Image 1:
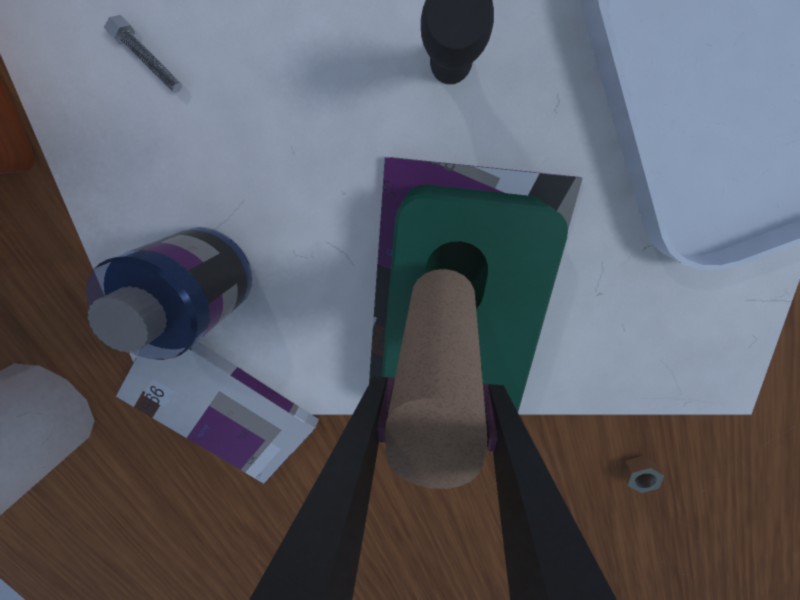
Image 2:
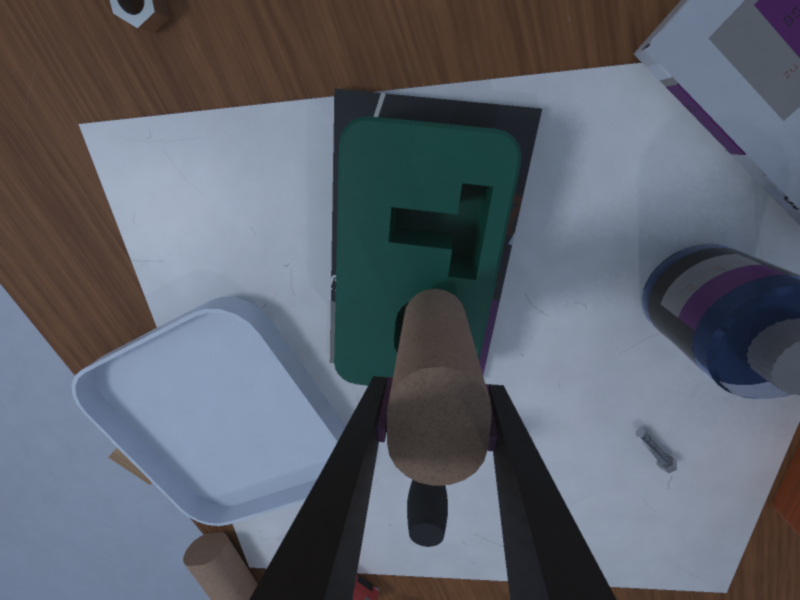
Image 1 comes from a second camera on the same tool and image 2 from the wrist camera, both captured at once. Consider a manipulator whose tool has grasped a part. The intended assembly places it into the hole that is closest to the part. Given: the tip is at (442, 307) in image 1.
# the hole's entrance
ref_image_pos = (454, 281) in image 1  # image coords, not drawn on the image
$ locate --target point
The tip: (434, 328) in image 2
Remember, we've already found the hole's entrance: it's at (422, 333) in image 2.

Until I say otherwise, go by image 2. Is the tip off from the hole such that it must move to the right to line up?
No

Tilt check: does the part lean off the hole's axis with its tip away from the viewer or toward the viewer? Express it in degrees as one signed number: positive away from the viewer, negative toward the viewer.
7

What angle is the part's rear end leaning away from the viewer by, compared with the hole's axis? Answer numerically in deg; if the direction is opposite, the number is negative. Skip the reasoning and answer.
-7

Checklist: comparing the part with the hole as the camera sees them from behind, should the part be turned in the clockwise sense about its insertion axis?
Yes

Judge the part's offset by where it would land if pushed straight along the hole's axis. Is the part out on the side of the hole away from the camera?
No

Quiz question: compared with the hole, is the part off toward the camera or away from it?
Toward it

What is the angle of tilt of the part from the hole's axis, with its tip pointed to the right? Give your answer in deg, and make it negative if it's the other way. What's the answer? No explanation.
-1
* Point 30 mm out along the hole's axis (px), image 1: (457, 310)
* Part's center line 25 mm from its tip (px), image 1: (440, 341)
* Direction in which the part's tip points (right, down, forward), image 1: [0.12, -0.51, 0.85]
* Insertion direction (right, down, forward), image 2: [0.10, -0.40, 0.91]
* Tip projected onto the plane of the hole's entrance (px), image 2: (434, 318)
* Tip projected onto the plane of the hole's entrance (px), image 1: (442, 298)

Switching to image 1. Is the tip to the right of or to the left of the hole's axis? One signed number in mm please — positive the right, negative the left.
-6.0

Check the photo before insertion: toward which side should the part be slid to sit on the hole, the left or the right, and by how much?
The right, 6.0 mm
